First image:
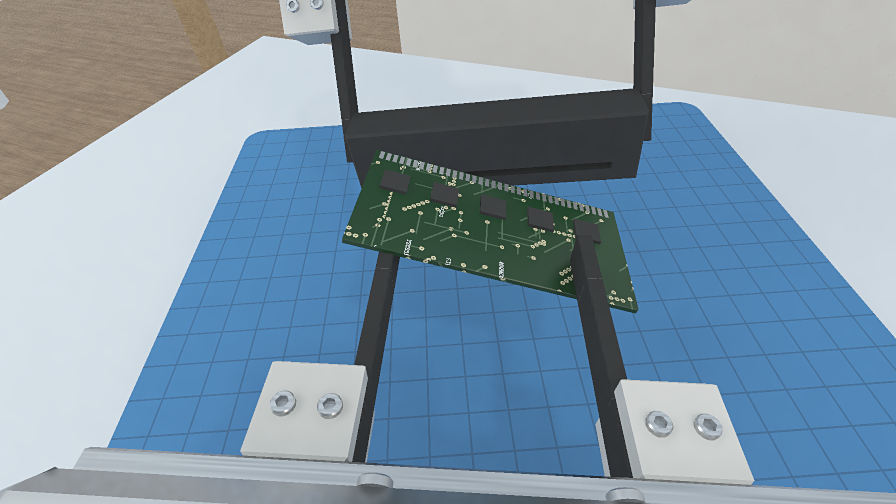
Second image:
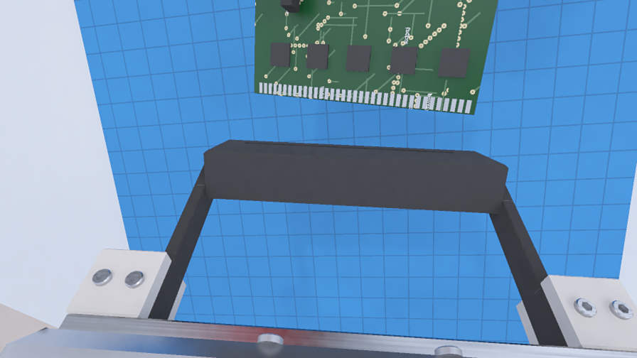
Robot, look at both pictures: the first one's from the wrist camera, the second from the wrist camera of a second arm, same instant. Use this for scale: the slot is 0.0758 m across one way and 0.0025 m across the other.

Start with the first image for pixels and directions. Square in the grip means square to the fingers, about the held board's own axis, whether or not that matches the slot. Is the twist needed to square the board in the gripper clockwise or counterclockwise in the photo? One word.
counterclockwise
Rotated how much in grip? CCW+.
-13°
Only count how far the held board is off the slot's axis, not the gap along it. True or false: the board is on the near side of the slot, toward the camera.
True
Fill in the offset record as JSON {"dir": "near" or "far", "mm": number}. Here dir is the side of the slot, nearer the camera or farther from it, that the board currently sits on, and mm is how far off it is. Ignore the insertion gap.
{"dir": "near", "mm": 7.7}
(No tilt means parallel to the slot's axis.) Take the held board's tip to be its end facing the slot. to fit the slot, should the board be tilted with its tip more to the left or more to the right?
left
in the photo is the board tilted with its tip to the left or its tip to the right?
right
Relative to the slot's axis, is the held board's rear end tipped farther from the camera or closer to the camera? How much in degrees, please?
Closer, 1°
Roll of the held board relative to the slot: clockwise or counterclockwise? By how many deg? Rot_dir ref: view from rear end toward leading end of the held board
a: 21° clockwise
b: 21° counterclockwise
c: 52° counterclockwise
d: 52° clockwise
a
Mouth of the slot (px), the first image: (496, 172)
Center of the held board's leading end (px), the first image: (497, 183)
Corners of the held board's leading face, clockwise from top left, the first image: (382, 150), (608, 210), (606, 214), (381, 155)
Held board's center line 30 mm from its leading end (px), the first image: (495, 251)
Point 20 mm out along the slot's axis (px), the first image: (497, 210)
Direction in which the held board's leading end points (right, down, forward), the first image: [0.10, -0.69, 0.72]
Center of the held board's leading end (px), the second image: (350, 102)
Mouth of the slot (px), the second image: (347, 147)
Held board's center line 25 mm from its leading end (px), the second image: (358, 19)
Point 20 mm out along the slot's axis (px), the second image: (351, 91)
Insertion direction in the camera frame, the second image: [-0.04, 0.96, 0.27]
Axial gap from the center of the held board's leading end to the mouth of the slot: 1.64 cm
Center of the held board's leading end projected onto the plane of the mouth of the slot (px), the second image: (347, 151)
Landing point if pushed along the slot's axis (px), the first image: (496, 153)
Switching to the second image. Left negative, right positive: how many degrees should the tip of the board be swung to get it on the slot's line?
2°
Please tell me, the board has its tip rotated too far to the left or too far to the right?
Too far to the left.
